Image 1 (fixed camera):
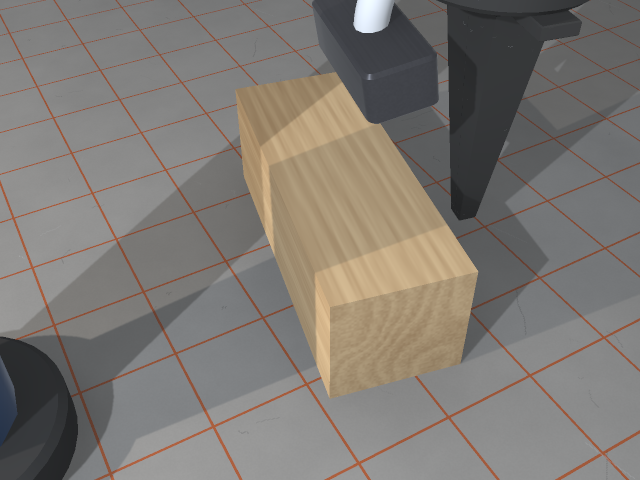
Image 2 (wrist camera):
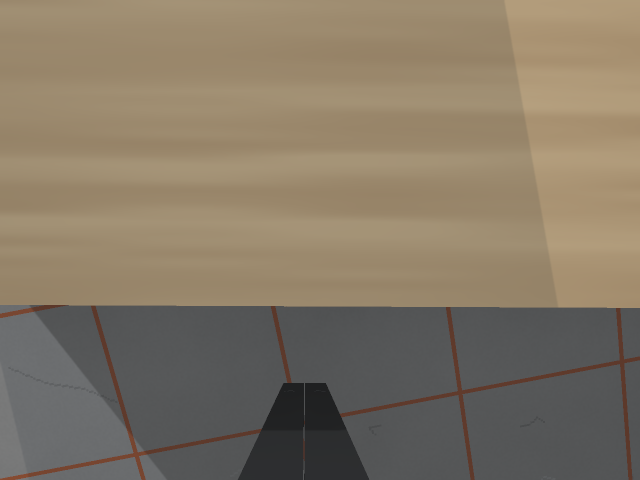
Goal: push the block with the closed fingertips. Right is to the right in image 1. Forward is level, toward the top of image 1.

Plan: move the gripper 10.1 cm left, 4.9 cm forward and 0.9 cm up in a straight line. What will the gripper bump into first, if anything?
The block
